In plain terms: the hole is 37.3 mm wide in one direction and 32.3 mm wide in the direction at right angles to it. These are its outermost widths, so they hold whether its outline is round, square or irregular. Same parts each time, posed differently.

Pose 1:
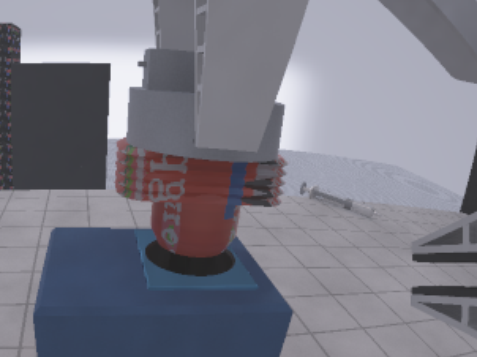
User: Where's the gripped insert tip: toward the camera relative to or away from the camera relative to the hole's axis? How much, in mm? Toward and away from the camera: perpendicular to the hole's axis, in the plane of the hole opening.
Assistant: 0.0 mm

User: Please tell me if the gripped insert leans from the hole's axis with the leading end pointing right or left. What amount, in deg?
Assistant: 0°

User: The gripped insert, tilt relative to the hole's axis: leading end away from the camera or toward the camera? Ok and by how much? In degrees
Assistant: 0°

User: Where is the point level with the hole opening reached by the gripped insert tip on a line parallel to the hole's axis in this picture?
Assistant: [190, 254]

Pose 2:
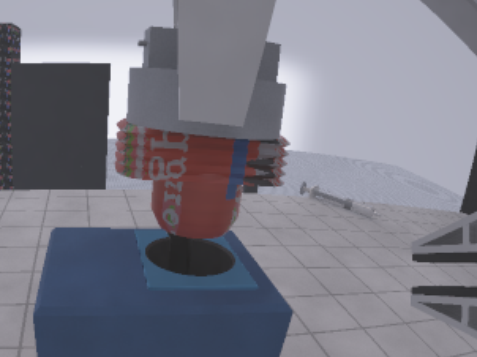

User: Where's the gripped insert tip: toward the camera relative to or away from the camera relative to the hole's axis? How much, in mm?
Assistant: 0.0 mm

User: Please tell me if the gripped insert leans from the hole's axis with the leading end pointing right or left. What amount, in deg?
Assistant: 0°

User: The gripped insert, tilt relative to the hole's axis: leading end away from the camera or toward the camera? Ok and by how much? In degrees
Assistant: 0°

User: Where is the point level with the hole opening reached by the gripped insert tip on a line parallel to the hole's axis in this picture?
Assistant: [189, 254]

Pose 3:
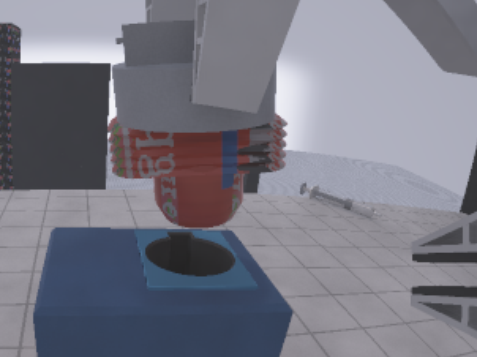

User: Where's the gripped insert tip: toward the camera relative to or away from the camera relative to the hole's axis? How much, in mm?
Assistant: 2.0 mm away

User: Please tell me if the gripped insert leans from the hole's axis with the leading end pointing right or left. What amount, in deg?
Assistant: 7° right

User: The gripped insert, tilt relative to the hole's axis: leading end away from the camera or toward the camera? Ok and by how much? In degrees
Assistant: 8° away

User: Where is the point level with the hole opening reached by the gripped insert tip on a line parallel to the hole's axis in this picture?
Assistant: [194, 252]

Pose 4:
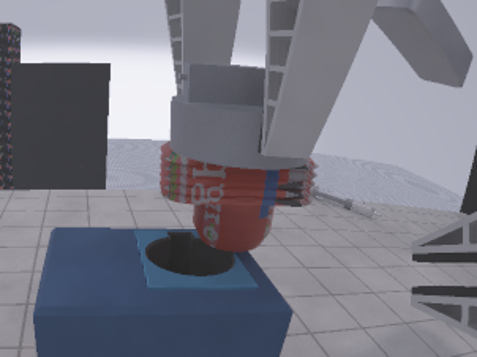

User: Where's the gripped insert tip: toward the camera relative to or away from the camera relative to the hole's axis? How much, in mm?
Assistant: 15.6 mm away

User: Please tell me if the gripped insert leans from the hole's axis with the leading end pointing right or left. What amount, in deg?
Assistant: 2° right

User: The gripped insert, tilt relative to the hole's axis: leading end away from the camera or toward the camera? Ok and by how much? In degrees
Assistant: 4° away

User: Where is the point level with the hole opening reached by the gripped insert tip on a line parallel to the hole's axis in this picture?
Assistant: [229, 243]

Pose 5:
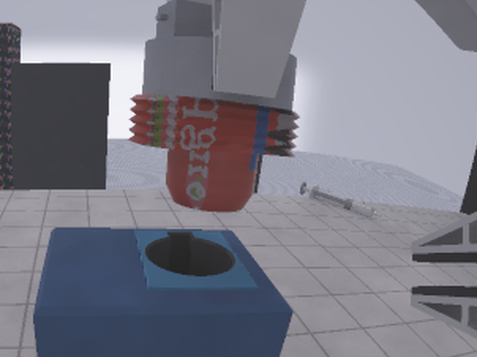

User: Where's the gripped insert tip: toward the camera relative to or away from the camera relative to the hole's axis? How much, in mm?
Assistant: 1.0 mm away

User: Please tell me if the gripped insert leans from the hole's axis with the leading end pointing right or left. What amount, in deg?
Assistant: 1° right

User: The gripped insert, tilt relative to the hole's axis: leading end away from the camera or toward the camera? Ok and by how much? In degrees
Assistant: 4° toward

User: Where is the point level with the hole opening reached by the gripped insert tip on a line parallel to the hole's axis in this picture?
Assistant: [201, 254]
